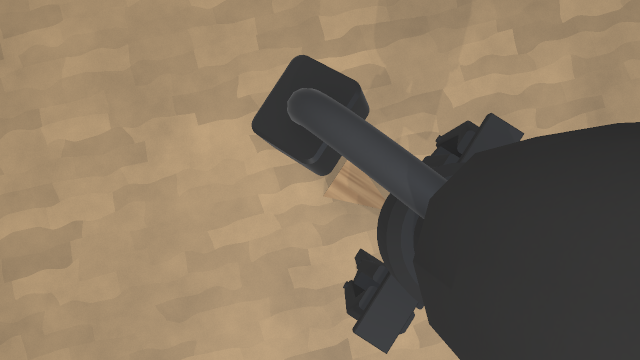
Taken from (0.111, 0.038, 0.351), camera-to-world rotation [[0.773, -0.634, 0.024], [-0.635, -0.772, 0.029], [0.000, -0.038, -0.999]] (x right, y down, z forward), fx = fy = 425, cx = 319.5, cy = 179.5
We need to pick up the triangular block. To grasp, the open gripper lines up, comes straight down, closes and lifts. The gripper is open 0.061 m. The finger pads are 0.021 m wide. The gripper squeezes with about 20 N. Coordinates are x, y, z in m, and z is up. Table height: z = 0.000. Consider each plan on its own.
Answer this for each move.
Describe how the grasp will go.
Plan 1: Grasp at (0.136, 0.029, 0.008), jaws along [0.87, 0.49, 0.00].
It's held firmly, and lifts cleanly.
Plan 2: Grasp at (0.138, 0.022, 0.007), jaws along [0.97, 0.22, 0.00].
It's held firmly, and lifts cleanly.
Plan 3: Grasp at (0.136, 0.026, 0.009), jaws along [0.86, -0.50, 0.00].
It's held firmly, and lifts cleanly.
